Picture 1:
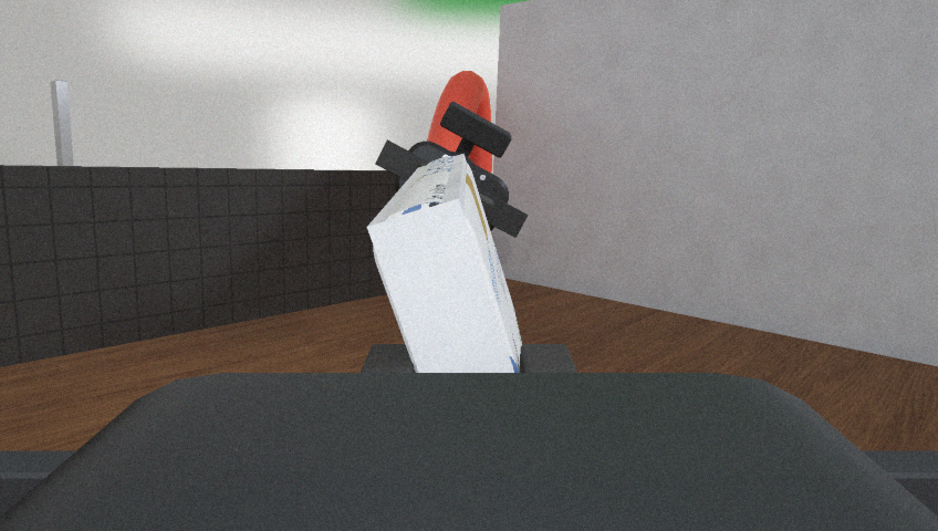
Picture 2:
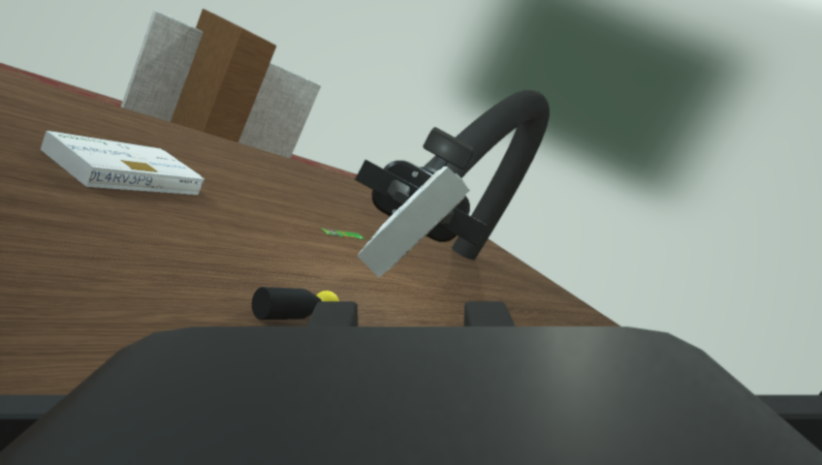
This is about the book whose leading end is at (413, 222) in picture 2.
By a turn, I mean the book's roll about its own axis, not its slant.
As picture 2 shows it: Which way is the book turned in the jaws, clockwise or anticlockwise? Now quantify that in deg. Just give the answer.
17° clockwise
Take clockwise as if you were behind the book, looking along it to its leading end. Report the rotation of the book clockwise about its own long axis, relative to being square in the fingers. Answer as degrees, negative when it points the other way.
-17
